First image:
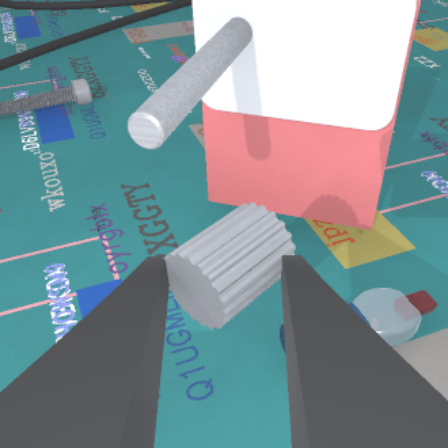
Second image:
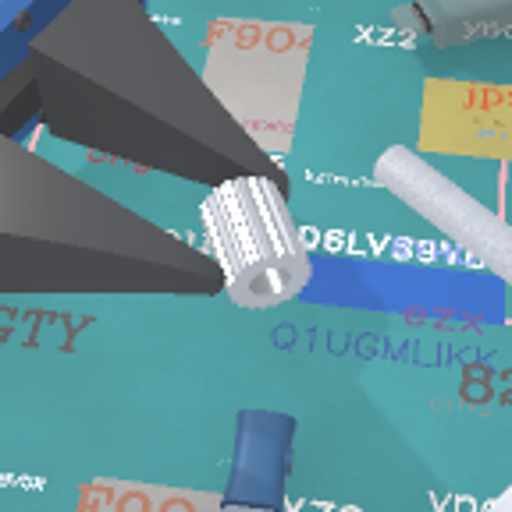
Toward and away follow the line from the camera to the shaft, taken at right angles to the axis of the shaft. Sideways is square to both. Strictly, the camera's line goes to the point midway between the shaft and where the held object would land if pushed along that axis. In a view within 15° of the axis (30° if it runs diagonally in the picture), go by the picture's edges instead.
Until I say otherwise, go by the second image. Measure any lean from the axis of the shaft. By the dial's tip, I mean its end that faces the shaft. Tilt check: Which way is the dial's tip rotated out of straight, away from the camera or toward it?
The tip is rotated 13.5° toward the camera.

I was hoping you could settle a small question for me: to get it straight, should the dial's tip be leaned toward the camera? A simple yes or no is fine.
No

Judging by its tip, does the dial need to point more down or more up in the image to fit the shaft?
up

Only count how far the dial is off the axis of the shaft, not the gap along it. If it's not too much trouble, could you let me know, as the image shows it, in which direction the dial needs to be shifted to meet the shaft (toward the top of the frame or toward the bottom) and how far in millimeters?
Toward the top of the frame, 34 mm
